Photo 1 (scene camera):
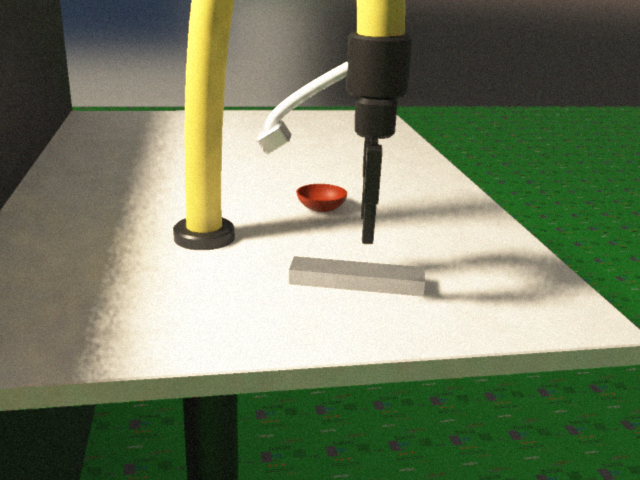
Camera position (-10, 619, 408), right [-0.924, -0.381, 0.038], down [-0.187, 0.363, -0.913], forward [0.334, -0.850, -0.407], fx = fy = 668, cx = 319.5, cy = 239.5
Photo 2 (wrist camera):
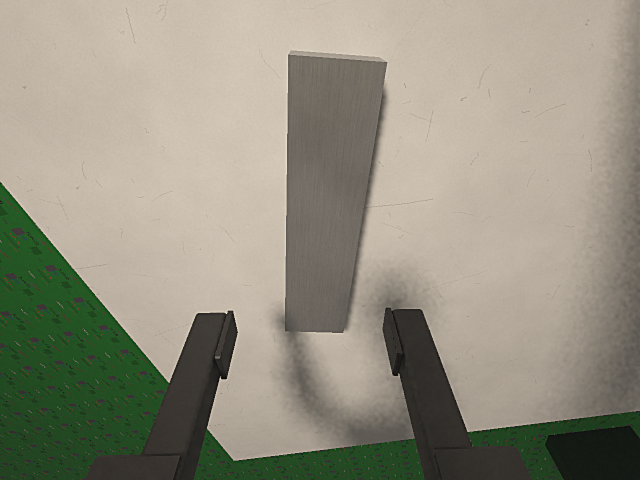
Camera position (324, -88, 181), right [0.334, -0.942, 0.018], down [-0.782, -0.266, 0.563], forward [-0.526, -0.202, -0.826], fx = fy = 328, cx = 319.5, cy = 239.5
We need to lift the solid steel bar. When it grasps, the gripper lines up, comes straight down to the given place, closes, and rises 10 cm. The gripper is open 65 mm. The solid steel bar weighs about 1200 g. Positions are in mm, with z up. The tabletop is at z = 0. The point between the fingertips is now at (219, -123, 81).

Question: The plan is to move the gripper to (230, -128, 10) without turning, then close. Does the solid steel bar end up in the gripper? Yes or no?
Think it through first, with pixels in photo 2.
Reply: Open fingertips: (270, 221) and (377, 220)
Their height above the table: 10 mm
Way in: clear.
The fingers overlap it by 12 mm from their tips.
Width at the pads: 43 mm
Once gripped, the pads press on it about 5° from head-on.
Weight: about 1200 g
Center of mass: (322, 221), 1 mm horizontally from the middle of where it's gripped
The pads can hold that.
Answer: Yes

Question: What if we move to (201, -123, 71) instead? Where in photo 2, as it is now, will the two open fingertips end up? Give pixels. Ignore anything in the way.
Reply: (232, 330) and (364, 327)

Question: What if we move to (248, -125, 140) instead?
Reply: (224, 429) and (486, 423)
